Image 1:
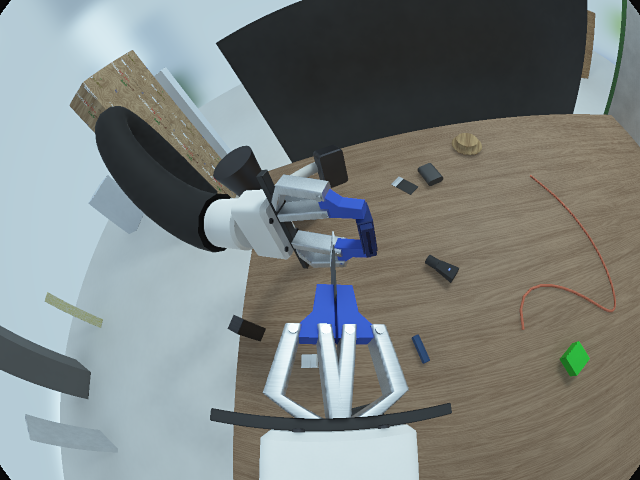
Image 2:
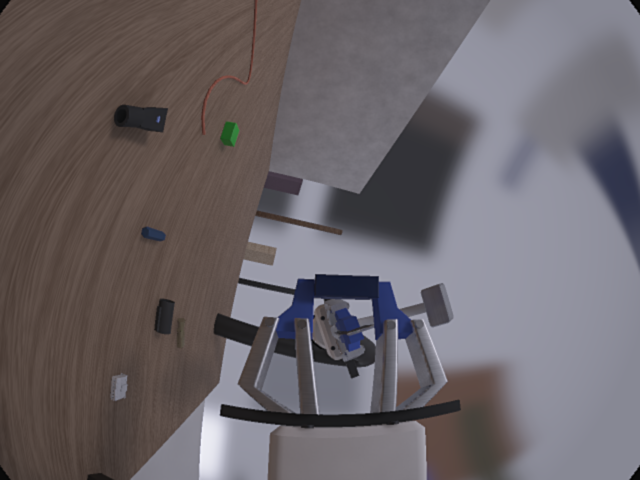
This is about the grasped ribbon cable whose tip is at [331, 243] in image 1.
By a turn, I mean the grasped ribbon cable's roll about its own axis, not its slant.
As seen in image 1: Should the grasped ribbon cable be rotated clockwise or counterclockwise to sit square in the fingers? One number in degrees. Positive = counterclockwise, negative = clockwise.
-3
